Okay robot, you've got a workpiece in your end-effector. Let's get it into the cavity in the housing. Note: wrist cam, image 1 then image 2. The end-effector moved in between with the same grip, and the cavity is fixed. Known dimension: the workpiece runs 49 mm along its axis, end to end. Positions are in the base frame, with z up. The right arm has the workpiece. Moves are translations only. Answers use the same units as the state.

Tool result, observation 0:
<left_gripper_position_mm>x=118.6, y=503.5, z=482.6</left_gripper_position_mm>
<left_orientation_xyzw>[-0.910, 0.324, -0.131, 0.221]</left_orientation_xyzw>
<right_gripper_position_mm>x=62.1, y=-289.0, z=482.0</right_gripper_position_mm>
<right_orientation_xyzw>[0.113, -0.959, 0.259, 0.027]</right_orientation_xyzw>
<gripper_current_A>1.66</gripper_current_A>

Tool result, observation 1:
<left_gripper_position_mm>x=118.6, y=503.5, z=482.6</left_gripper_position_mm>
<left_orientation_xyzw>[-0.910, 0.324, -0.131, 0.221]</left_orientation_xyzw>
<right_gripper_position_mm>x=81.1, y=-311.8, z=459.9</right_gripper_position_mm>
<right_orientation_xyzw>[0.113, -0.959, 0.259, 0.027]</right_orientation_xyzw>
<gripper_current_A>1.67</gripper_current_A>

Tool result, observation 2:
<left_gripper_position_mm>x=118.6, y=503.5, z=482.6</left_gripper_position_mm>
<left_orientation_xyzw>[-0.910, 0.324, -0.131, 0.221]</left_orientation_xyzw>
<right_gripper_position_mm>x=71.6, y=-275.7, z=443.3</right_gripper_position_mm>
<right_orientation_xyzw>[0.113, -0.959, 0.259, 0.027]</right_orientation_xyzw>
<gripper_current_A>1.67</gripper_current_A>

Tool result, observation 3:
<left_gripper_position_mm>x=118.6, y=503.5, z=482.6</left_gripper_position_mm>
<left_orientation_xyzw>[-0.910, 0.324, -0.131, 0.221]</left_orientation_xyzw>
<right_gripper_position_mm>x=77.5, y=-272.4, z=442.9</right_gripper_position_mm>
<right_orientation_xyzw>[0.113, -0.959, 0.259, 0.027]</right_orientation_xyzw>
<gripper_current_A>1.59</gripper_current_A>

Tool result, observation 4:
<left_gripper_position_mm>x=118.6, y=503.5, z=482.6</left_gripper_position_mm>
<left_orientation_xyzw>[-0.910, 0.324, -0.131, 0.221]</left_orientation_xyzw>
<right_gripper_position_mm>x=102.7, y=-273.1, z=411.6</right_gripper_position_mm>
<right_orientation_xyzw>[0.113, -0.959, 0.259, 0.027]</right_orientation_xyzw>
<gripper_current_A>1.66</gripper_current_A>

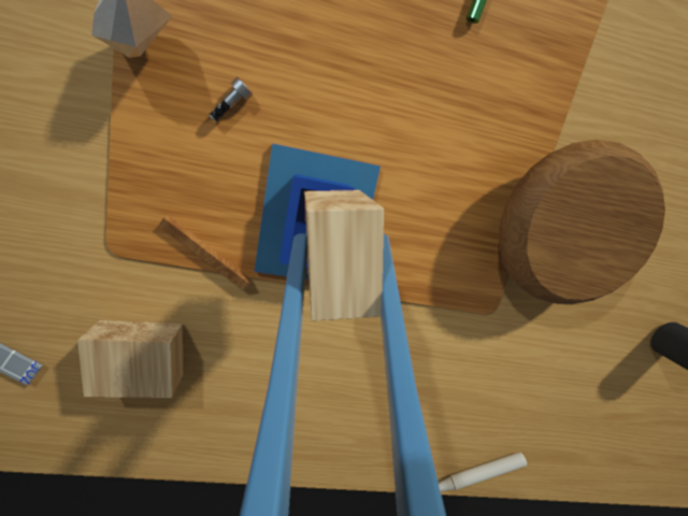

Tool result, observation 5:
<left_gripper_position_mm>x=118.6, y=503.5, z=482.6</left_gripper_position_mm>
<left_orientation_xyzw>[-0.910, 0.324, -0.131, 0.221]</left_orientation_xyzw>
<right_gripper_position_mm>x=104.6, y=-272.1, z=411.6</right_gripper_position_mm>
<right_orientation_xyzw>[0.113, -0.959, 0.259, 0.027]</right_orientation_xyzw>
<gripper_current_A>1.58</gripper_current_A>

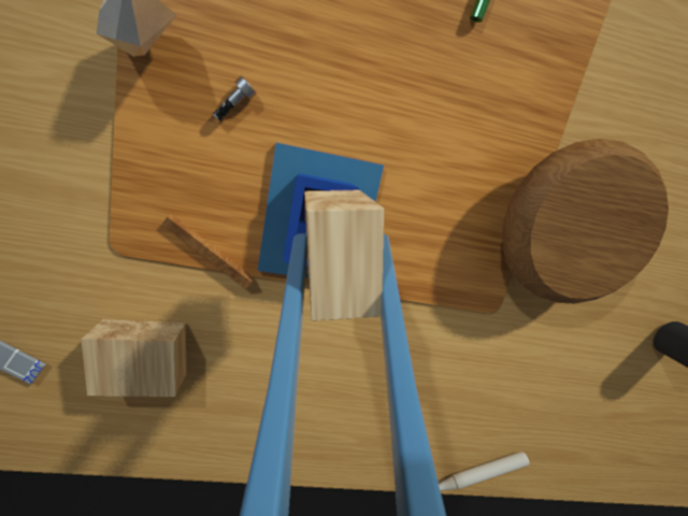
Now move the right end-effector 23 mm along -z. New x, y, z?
x=104.6, y=-272.1, z=388.6
